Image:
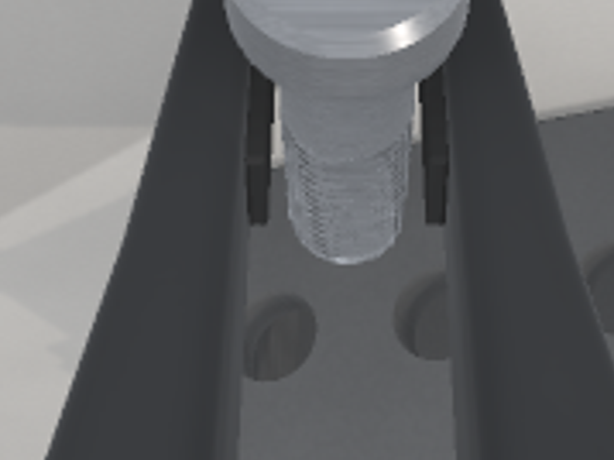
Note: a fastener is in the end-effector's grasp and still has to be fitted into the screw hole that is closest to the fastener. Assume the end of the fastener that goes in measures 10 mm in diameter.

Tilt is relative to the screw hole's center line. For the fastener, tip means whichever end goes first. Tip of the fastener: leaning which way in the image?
Left
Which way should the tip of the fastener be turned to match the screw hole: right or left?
Right
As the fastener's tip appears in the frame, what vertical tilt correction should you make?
Tip tilted down
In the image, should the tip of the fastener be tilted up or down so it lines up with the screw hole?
down
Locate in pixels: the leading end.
(346, 212)
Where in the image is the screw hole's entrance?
(441, 312)
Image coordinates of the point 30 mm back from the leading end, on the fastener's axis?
(346, 48)
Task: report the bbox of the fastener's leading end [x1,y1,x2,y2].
[291, 161, 402, 264]
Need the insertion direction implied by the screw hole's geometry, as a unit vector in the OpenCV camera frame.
[0.37, 0.51, 0.78]
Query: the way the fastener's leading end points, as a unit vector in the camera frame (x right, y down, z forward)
[0.00, 0.49, 0.87]
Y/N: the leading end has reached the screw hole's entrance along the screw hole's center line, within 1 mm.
no
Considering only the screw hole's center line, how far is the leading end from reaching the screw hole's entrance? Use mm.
27.0 mm
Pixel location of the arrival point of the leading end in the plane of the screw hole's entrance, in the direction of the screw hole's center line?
(446, 318)
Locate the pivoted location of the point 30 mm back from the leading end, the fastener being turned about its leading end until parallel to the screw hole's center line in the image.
(188, 40)
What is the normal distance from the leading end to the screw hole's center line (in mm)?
1.0 mm
